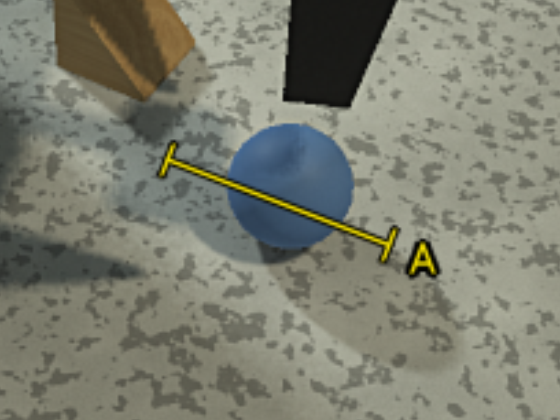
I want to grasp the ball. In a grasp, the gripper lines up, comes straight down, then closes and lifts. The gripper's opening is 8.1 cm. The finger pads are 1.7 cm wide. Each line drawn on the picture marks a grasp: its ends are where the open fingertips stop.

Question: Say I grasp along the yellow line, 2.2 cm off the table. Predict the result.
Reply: It's held firmly, and lifts cleanly.
